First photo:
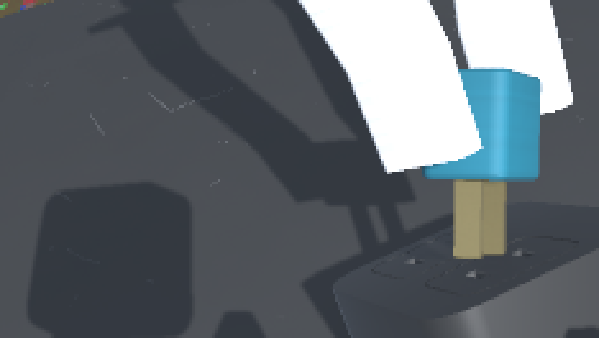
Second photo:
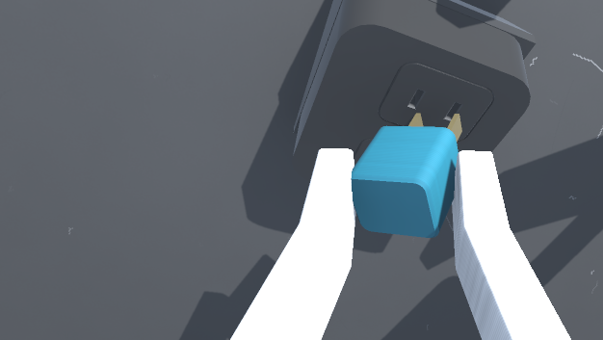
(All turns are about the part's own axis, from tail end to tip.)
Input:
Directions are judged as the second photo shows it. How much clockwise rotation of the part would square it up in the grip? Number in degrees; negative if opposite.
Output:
13
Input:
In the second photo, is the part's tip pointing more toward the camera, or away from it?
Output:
away
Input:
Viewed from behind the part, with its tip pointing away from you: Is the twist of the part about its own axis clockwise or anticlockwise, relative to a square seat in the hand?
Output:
anticlockwise
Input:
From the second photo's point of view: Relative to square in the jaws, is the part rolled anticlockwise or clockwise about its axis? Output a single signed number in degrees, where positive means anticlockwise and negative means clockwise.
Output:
13
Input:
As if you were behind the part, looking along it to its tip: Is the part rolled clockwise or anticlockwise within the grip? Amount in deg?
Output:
anticlockwise, 13°
